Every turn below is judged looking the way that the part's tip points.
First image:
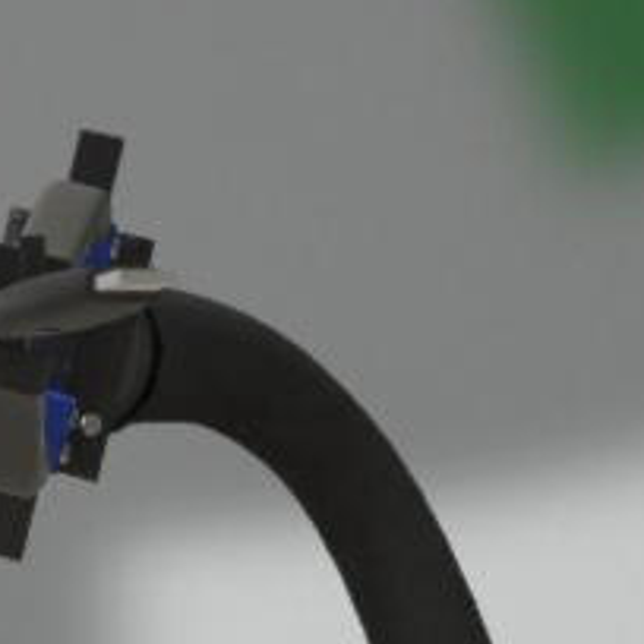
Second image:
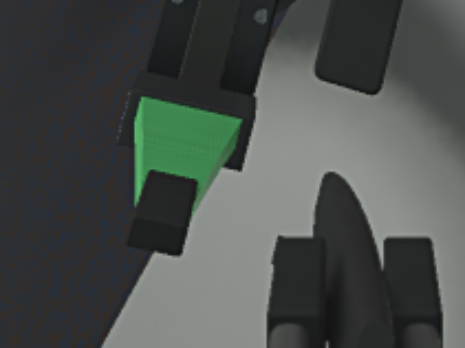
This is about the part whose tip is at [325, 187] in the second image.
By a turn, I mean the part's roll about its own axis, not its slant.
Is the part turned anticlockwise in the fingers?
No

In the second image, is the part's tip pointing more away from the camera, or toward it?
Away

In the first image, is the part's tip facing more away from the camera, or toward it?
Toward

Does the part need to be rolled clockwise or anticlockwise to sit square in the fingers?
Anticlockwise
